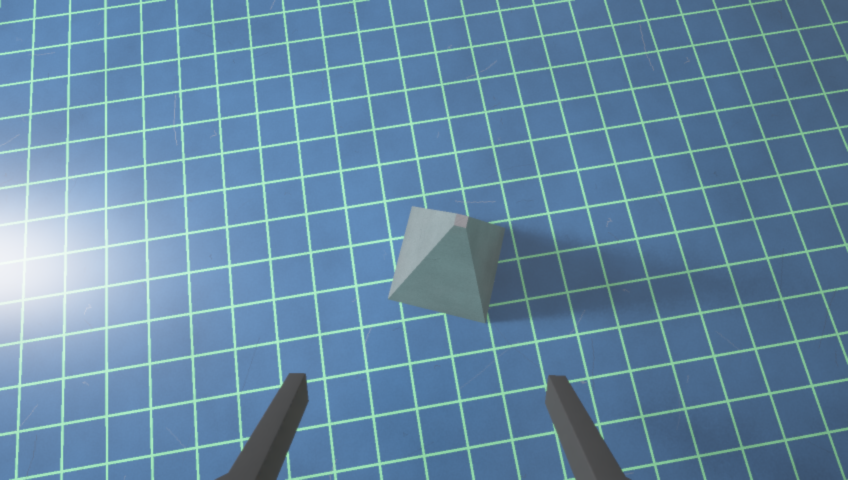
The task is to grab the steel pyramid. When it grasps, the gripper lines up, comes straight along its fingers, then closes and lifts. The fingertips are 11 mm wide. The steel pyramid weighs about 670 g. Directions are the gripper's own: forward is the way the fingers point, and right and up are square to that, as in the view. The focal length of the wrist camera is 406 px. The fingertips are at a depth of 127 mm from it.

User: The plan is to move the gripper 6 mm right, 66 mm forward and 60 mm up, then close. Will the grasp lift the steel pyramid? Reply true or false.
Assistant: false
